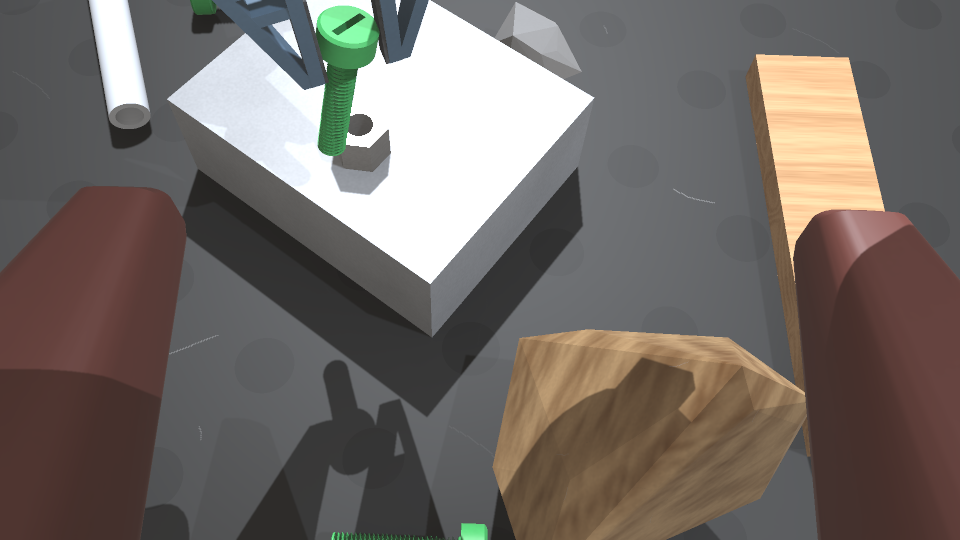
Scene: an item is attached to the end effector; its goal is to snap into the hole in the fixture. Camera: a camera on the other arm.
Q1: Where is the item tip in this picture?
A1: [331, 146]

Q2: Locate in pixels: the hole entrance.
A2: [359, 124]

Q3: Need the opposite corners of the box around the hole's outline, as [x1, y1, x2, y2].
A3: [345, 113, 373, 136]

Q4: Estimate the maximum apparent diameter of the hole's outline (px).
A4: 28 px

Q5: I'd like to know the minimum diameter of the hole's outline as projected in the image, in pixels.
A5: 22 px

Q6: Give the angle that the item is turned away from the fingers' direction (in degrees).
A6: 17 deg

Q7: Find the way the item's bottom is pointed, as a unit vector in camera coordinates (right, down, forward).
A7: [-0.23, 0.56, 0.80]

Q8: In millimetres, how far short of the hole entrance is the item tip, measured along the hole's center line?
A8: 8.4 mm

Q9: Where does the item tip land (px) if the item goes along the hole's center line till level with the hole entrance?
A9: [335, 168]

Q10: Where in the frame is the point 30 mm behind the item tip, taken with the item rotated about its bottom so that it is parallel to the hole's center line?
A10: [312, 49]

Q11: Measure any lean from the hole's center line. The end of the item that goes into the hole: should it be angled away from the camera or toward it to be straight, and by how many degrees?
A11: Away from the camera, 5°

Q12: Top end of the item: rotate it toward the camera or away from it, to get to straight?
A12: Toward

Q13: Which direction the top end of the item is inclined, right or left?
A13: It is inclined to the right.

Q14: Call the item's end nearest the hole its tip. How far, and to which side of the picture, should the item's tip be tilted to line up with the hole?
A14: 13° to the right

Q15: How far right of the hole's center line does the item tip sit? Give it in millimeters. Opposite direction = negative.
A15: -6.8

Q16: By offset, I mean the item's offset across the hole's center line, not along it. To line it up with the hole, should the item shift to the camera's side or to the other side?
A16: the other side

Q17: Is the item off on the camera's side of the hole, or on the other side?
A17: the camera's side
